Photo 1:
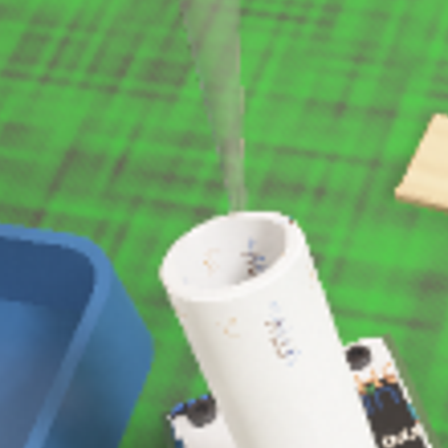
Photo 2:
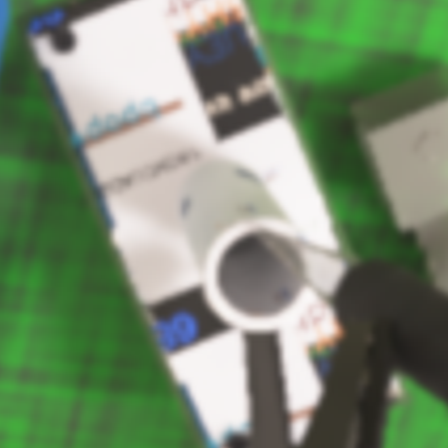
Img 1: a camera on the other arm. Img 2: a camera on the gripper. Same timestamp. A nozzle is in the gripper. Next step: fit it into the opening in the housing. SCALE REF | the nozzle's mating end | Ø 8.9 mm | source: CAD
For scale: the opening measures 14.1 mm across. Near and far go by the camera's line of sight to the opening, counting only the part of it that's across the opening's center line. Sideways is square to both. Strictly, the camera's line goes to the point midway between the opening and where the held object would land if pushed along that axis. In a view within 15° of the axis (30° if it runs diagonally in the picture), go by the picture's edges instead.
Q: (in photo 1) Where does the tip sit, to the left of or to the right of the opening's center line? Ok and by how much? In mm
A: 2.7 mm right

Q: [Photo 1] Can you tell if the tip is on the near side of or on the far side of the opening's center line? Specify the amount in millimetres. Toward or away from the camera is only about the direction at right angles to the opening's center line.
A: 6.6 mm to the far side

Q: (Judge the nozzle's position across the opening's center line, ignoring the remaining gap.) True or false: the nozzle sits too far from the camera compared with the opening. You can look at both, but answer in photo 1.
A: True

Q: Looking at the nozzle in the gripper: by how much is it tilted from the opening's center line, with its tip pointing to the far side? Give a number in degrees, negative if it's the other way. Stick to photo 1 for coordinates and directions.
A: 4

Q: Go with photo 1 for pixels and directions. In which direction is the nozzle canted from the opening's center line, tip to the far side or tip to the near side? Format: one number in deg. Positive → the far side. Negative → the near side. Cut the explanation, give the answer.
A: 4

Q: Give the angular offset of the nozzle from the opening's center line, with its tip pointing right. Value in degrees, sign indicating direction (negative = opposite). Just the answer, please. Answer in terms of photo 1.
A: -10
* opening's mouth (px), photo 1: (231, 252)
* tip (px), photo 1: (238, 210)
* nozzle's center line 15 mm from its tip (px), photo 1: (224, 108)
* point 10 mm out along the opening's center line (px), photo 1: (205, 185)
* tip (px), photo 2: (260, 230)
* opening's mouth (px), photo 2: (261, 274)
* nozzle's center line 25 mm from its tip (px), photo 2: (317, 266)
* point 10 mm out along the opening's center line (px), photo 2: (269, 290)
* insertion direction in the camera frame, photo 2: [-0.26, -0.09, 0.96]
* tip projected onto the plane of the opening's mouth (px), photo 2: (259, 228)
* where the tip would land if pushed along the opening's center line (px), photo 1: (241, 217)

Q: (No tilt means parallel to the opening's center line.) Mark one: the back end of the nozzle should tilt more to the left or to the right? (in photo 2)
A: left

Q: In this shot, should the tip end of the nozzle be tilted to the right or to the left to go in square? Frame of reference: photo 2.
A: It should be tilted to the right.
